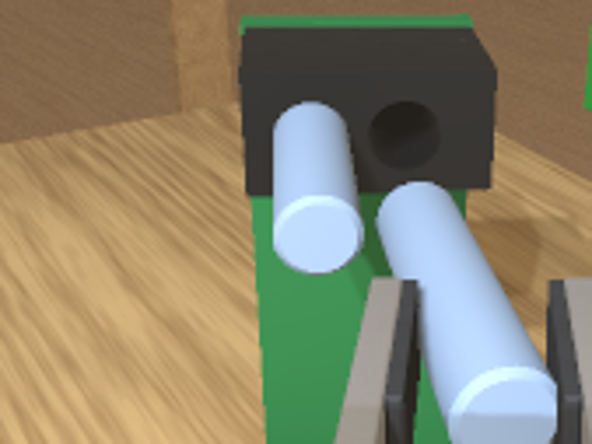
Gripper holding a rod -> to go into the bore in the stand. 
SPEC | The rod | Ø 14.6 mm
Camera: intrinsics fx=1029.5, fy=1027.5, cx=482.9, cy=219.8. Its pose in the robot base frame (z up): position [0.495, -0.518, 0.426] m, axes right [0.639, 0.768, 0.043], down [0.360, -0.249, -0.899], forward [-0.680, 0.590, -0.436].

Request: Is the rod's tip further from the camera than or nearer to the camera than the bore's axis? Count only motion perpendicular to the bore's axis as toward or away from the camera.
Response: Further
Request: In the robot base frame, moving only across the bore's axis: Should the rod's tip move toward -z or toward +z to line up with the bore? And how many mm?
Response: +z, 4 mm
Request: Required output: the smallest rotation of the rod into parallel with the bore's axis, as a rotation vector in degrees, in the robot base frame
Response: [2, 3, -3]
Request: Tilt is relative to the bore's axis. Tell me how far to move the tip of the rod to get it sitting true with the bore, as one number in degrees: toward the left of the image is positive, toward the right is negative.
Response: -4°
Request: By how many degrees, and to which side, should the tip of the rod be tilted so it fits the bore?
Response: 4° to the right
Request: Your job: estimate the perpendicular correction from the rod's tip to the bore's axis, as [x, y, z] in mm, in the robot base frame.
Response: [0.5, 0.9, 4.4]
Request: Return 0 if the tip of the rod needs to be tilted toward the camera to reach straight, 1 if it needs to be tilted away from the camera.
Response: 0
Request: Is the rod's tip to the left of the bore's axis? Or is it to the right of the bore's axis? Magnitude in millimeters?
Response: Left, 2 mm
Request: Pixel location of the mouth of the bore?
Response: (405, 136)
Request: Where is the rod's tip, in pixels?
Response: (416, 217)
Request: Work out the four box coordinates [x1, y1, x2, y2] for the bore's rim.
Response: [368, 101, 441, 169]
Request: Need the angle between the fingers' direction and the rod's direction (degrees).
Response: 13°
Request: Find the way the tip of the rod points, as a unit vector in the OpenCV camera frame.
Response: [-0.23, -0.38, 0.90]
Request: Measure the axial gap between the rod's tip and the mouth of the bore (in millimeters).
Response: 29 mm
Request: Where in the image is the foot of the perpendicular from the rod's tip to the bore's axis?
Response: (422, 195)
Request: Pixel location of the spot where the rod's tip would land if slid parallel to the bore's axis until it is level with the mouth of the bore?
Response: (399, 156)
